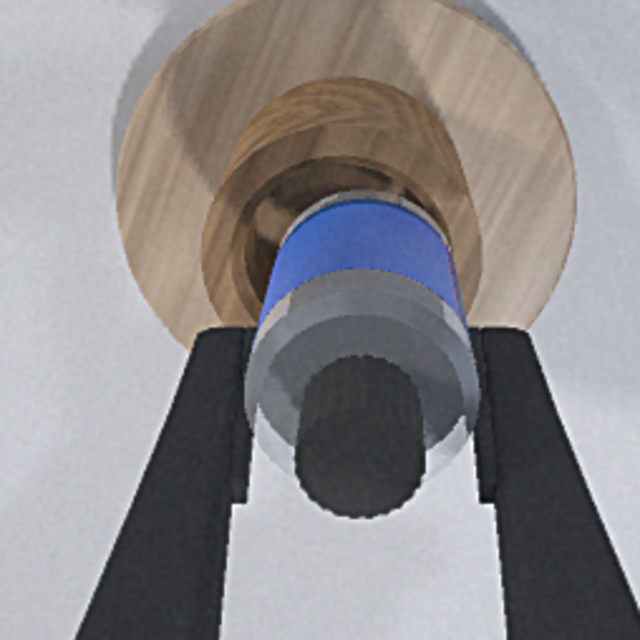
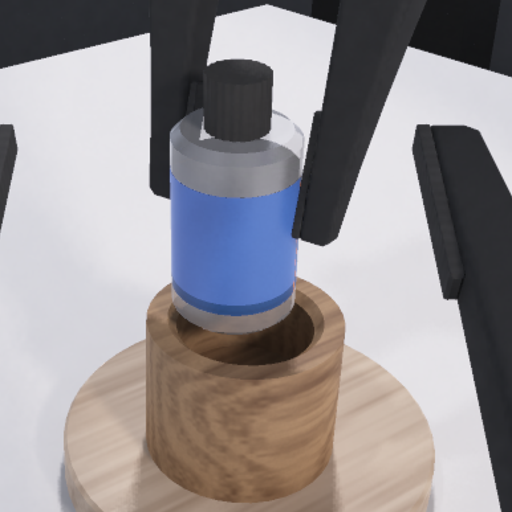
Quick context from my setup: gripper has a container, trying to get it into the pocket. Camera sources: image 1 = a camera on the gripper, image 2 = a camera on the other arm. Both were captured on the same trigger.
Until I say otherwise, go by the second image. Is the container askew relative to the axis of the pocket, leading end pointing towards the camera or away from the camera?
Away

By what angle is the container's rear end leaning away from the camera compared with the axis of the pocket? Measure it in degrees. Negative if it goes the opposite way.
-3

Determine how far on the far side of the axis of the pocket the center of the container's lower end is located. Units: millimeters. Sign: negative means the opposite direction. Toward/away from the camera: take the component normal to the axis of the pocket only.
2.2

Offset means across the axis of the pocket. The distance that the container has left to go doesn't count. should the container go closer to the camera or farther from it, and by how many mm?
closer to the camera, 2.2 mm

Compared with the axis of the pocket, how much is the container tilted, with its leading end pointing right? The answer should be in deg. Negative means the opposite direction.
1
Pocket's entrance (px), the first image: (341, 262)
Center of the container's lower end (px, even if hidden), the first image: (364, 271)
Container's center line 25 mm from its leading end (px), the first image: (363, 340)
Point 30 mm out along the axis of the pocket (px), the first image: (335, 356)
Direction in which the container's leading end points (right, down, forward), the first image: [0.01, -0.45, 0.89]
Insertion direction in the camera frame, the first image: [0.00, -0.50, 0.86]
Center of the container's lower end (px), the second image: (233, 302)
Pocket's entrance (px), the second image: (245, 317)
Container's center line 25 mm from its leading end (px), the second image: (235, 204)
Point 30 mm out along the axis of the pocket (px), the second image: (252, 196)
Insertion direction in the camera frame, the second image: [-0.03, 0.90, 0.43]
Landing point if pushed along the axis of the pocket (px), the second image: (232, 311)
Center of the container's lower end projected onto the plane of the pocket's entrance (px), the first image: (364, 265)
